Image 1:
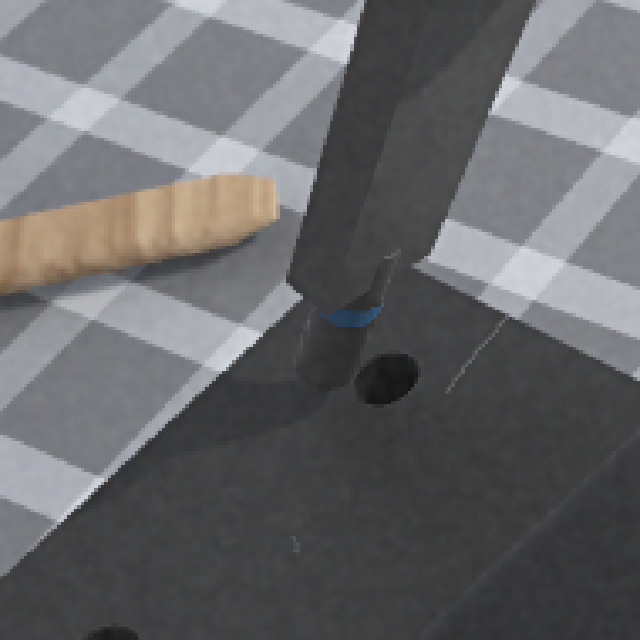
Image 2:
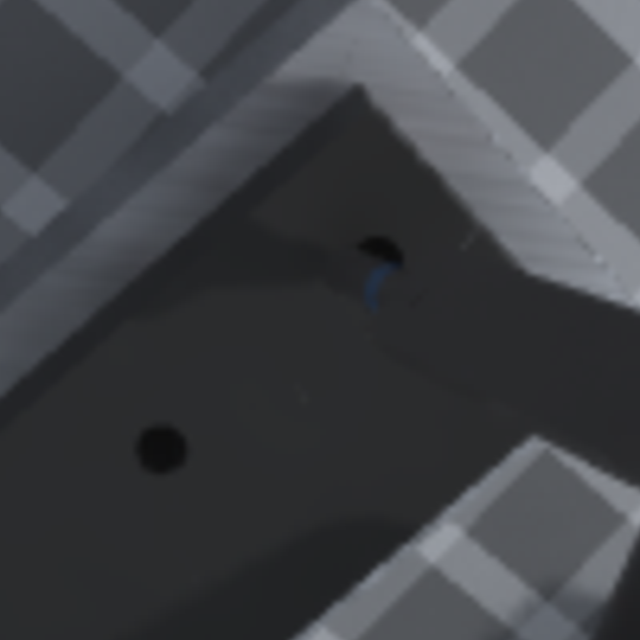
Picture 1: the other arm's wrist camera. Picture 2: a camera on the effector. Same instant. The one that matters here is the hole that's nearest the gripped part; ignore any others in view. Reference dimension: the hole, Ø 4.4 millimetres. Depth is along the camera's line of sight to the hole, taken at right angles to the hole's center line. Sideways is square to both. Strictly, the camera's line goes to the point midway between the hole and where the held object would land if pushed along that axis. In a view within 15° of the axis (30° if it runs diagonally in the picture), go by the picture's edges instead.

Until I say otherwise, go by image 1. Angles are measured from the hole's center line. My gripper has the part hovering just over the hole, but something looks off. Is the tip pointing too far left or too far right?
Too far left.
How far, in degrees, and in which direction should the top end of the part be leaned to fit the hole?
28° to the left
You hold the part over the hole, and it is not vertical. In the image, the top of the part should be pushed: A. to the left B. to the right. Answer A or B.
A
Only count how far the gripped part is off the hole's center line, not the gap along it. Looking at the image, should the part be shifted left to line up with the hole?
No
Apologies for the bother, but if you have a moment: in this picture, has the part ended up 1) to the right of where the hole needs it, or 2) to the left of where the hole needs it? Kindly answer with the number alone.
2
